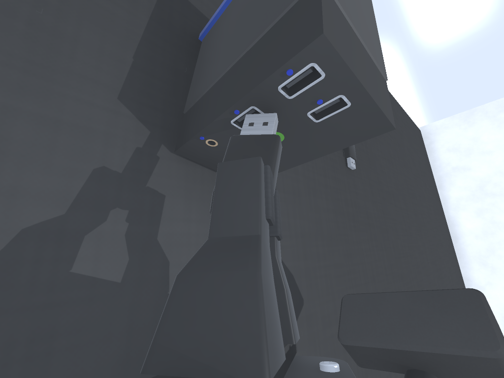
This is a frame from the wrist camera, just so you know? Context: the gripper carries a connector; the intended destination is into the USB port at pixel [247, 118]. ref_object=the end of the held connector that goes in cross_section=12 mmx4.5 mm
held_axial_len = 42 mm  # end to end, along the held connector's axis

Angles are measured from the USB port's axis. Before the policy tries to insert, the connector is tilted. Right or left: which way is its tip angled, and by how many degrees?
Right, 7 degrees
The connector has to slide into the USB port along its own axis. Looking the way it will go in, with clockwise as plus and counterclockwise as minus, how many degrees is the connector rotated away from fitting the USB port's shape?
+33°
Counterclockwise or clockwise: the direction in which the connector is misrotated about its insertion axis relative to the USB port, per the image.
clockwise
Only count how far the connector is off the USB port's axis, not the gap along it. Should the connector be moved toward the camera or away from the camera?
away from the camera
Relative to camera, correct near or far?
Far
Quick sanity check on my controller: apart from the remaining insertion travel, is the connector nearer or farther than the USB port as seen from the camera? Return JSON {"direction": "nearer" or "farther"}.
{"direction": "nearer"}
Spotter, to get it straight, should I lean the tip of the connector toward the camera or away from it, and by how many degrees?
Toward the camera, 6°
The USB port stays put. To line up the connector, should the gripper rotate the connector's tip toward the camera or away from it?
Rotate the tip 6° toward the camera.
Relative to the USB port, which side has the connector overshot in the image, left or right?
Right
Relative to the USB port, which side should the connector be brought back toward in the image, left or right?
Left
